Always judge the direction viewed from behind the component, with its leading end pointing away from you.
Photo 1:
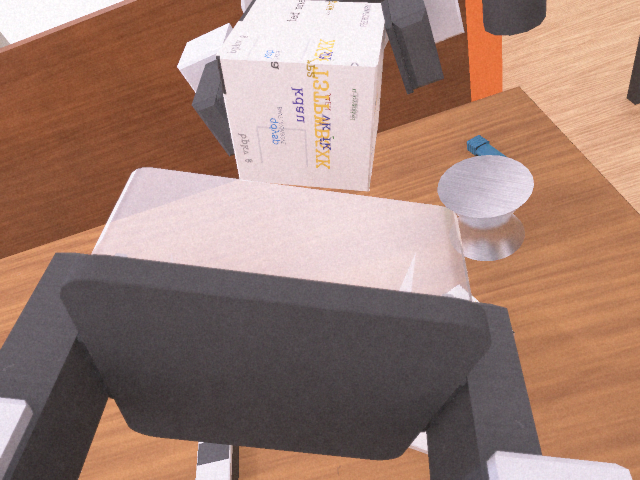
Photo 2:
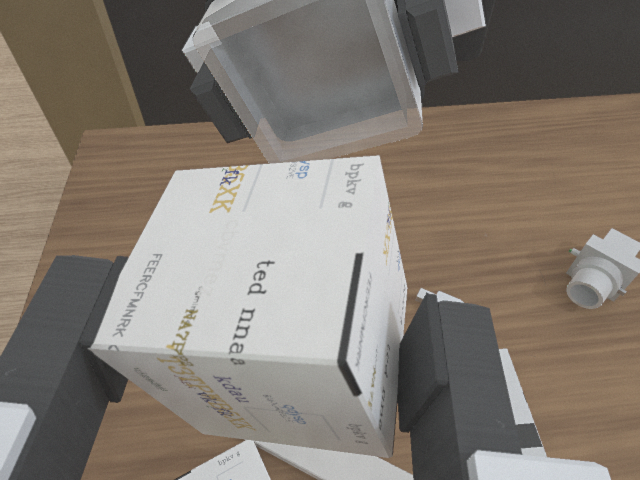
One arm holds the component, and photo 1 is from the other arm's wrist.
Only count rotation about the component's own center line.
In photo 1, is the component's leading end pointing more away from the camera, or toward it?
toward
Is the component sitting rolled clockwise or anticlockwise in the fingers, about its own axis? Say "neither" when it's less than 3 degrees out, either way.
anticlockwise
